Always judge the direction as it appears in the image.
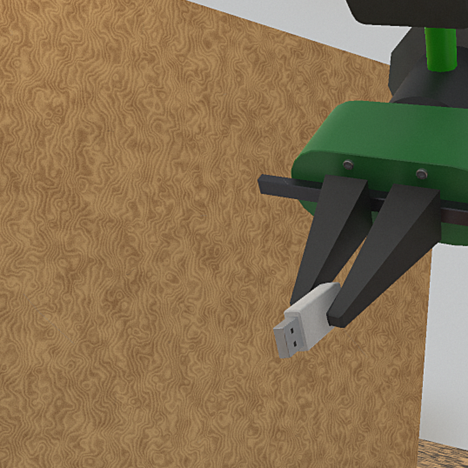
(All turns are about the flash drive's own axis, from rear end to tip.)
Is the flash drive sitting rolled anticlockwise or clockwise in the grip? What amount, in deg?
15° anticlockwise

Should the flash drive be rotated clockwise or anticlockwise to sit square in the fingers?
Clockwise
